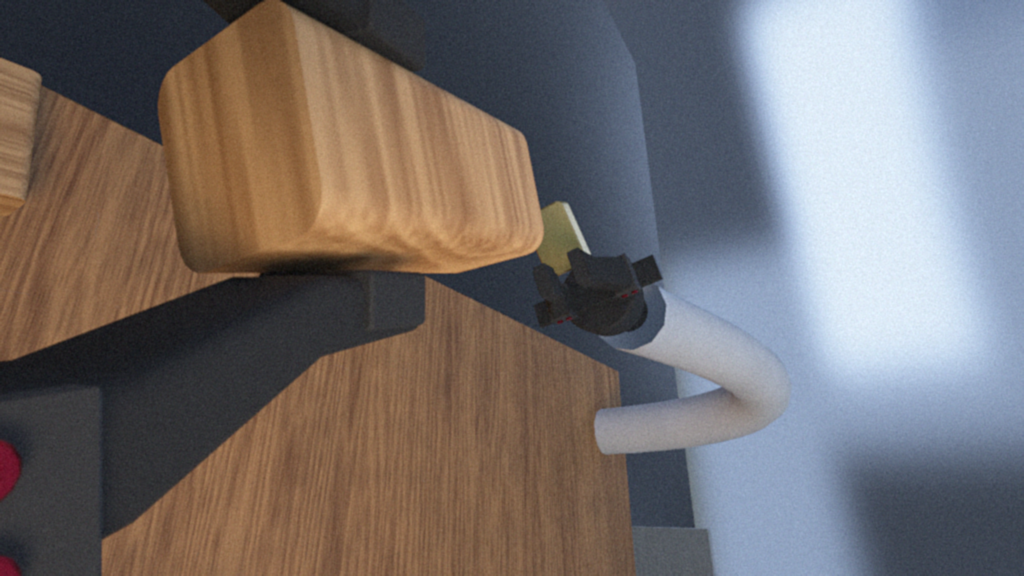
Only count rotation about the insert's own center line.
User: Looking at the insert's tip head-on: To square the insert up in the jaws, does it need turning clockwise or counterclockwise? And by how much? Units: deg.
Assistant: 12 degrees counterclockwise
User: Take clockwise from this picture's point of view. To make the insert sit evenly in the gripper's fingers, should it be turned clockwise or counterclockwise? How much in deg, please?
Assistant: 12 degrees clockwise
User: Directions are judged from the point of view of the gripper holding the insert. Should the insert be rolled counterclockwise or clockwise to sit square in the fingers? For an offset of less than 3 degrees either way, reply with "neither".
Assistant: Clockwise
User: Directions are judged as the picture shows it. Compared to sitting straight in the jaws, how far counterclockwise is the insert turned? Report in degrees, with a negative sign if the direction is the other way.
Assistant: 12
